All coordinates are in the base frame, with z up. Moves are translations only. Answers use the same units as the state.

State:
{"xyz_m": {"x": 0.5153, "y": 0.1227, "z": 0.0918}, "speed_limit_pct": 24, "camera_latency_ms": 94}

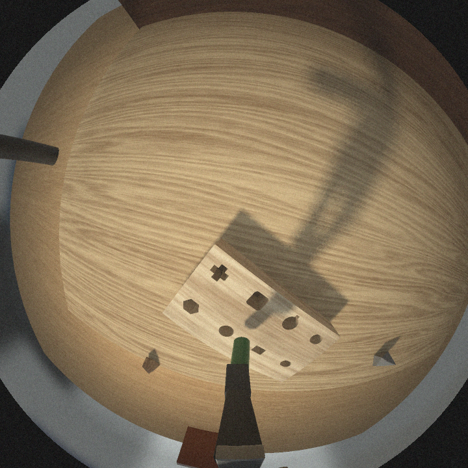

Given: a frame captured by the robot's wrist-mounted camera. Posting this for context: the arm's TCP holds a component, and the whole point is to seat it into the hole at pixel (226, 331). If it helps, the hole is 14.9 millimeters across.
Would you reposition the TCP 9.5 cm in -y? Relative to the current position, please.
{"x": 0.0000, "y": -0.0950, "z": 0.0000}
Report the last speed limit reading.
24%
